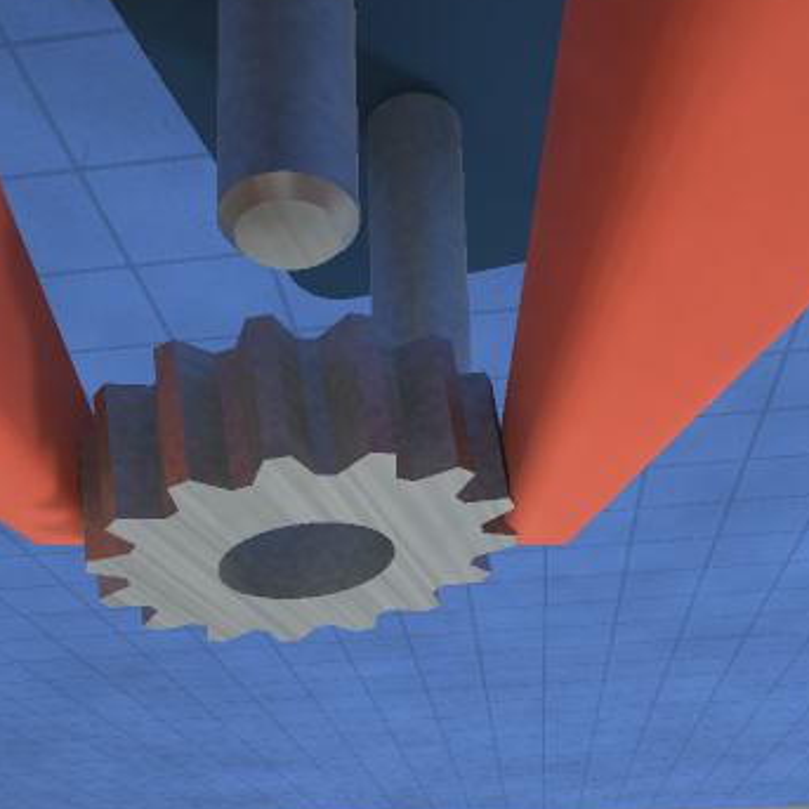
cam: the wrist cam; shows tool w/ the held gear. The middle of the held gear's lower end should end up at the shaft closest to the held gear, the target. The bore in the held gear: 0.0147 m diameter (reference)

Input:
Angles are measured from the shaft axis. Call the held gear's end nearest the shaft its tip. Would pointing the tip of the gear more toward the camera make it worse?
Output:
No

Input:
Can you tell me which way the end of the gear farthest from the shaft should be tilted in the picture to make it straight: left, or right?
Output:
Left

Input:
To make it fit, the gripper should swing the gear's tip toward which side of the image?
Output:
Right

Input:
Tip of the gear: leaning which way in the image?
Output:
Left
